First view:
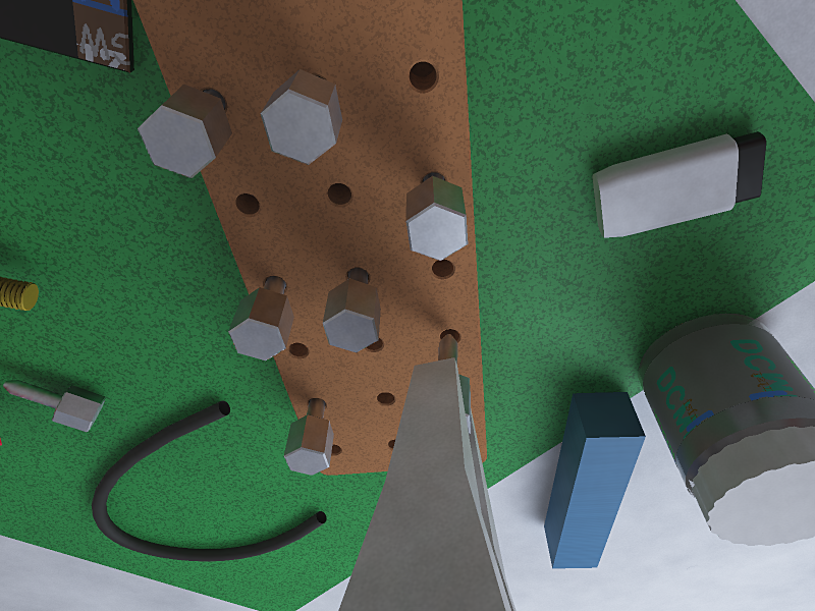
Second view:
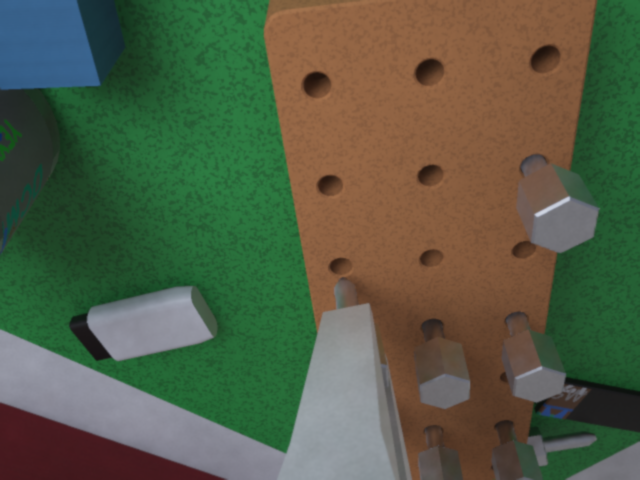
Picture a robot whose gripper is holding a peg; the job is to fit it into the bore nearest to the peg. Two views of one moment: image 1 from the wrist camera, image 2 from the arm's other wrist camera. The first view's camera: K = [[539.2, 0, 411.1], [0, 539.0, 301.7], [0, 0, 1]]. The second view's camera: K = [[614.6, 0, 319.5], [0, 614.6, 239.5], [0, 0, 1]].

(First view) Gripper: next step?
Swing the peg's back end 5 deg right, pivoting on its leading end. Shift the peg 2.6 mm farther from the camera. Then push it straight in.
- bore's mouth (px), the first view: (449, 337)
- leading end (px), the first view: (448, 337)
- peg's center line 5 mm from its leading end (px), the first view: (448, 347)
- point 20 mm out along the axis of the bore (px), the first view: (453, 382)
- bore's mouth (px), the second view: (341, 267)
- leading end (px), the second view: (343, 280)
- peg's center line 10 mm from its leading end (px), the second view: (347, 305)
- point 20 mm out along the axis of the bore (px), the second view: (343, 318)
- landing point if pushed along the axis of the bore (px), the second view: (343, 274)
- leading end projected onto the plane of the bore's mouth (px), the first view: (448, 331)
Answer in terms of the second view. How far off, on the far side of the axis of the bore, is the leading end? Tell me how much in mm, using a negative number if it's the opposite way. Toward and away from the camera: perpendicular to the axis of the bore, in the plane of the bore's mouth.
2.5
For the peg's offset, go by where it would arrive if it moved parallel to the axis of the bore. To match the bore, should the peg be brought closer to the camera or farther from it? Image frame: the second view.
Closer
